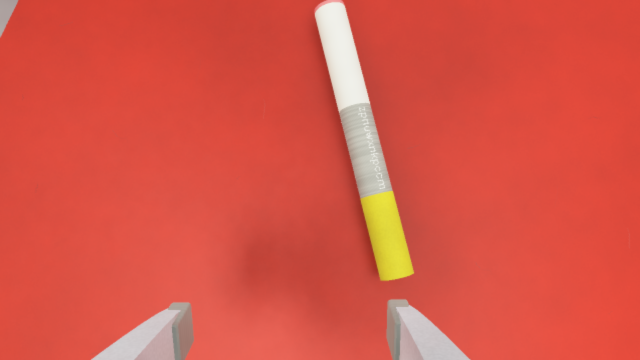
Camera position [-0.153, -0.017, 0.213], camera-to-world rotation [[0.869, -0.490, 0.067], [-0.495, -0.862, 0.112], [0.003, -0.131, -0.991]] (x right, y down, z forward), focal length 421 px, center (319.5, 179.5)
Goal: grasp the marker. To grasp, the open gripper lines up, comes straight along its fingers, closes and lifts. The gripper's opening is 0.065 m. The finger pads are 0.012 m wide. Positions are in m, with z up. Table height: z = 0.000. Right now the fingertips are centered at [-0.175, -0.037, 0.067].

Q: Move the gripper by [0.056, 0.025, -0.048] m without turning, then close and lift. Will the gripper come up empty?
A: Yes
